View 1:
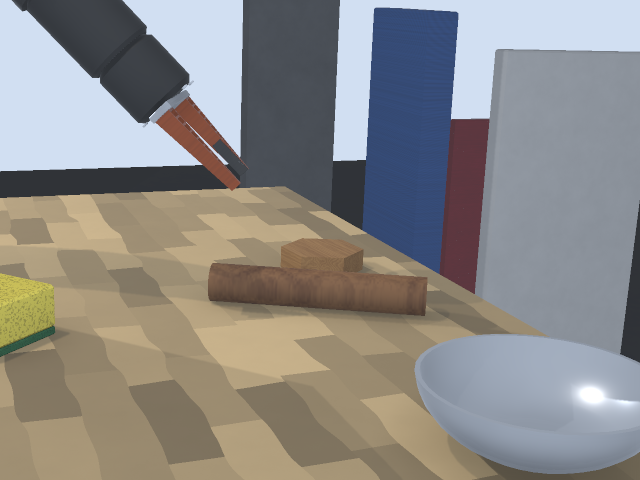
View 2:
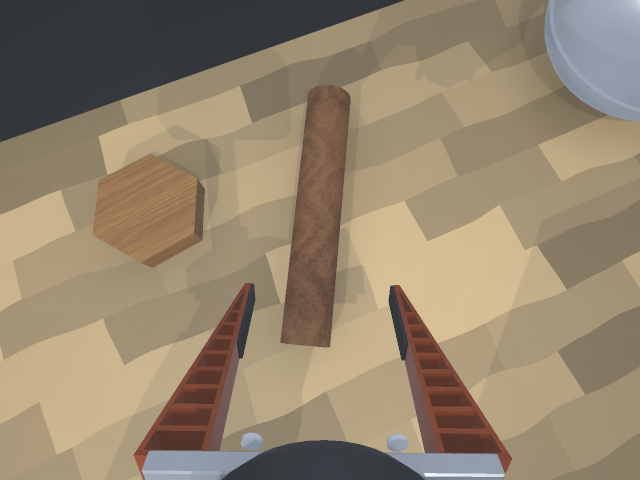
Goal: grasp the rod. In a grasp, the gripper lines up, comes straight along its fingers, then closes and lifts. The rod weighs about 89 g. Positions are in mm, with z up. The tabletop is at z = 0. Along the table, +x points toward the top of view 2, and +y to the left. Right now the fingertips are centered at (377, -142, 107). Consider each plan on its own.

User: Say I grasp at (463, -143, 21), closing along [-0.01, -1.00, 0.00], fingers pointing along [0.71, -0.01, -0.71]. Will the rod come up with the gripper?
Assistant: Yes

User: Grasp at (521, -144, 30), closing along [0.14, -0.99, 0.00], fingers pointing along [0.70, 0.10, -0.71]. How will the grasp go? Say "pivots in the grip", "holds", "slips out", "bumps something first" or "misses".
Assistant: slips out

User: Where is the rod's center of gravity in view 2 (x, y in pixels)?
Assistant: (318, 212)

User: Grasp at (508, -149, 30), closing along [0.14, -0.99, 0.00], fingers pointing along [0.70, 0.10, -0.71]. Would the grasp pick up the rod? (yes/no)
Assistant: no

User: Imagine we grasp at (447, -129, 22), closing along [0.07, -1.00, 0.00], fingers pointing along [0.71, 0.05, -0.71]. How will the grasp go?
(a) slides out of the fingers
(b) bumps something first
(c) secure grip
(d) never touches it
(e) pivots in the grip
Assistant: c

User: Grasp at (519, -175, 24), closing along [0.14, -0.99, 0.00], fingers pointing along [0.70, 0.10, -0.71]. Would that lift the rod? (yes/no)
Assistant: no

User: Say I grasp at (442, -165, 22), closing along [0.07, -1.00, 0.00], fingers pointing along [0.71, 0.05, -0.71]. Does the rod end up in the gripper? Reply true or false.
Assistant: false

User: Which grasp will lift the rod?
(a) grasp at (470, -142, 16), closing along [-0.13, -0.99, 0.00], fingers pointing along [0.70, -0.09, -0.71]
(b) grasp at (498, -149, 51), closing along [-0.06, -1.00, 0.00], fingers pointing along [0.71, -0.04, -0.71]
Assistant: (a)

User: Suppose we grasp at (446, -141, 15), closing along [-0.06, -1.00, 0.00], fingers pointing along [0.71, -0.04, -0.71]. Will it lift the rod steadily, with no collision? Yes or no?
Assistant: Yes

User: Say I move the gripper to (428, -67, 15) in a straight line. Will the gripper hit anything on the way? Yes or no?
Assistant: Yes

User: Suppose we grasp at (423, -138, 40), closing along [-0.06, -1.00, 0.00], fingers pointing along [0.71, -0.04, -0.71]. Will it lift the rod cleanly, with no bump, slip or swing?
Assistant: No.

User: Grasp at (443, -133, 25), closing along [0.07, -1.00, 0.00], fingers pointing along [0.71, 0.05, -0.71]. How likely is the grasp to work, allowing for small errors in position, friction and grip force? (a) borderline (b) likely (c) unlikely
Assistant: a

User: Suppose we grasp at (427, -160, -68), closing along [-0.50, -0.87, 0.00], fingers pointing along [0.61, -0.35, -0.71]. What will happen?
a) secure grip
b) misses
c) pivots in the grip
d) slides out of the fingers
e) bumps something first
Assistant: e

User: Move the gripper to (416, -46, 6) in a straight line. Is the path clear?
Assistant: No
